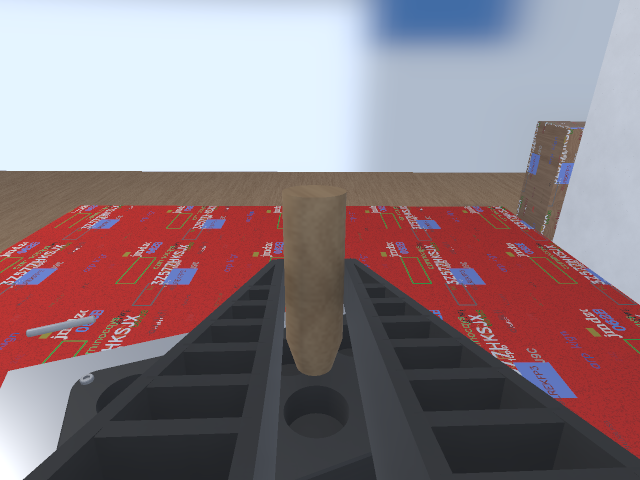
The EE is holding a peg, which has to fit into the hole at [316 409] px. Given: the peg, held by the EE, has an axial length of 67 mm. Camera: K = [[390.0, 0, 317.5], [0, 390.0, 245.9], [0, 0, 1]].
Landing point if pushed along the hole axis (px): [314, 377]
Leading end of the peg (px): [314, 364]
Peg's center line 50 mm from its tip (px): [314, 240]
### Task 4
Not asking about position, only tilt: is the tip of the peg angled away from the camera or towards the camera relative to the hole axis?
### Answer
Towards
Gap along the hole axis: 0.0068 m
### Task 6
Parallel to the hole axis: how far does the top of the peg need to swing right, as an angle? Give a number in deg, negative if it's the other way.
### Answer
0
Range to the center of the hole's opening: 15.0 cm
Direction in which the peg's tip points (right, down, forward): [0.00, 0.94, 0.33]
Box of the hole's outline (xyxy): [283, 385, 349, 438]
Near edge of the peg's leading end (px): [314, 375]
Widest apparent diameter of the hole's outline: 66 px
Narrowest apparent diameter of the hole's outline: 52 px
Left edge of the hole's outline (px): [283, 409]
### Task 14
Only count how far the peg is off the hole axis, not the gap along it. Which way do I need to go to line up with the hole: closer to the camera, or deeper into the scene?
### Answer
Closer to the camera.
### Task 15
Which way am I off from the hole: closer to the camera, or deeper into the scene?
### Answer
Deeper into the scene.
